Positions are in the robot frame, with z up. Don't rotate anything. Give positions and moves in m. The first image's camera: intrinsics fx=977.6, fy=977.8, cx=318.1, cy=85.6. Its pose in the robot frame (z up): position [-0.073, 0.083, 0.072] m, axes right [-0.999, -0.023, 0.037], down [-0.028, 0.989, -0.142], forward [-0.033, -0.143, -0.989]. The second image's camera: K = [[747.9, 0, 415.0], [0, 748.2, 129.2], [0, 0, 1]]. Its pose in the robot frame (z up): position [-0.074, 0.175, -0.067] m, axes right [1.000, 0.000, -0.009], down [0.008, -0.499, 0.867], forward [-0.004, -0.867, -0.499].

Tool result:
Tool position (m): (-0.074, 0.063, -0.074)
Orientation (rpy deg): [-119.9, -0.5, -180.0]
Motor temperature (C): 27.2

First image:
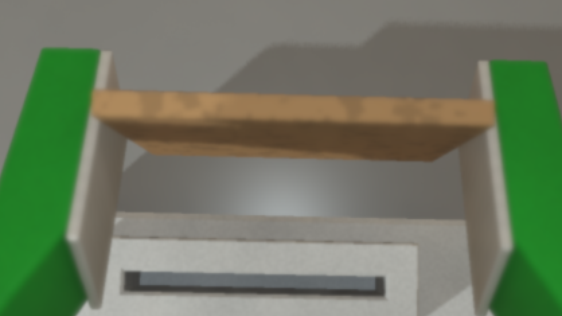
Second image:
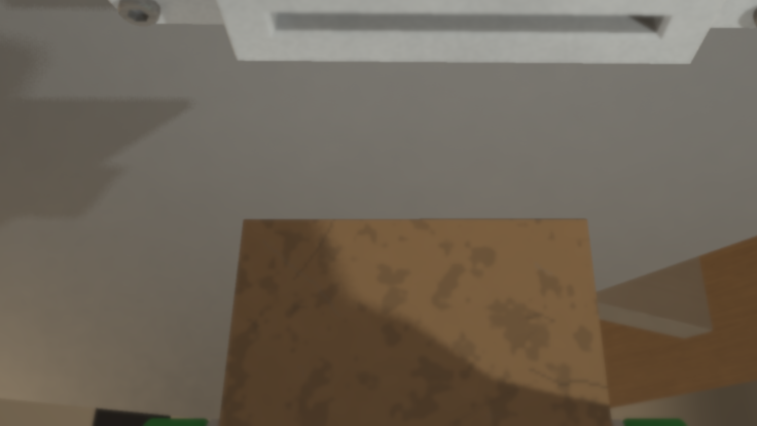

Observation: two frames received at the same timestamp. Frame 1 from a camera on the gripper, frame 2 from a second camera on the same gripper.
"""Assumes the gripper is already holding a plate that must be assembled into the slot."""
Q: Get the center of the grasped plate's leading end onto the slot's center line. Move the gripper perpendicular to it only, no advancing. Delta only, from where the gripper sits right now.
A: (0.007, 0.026, 0.000)
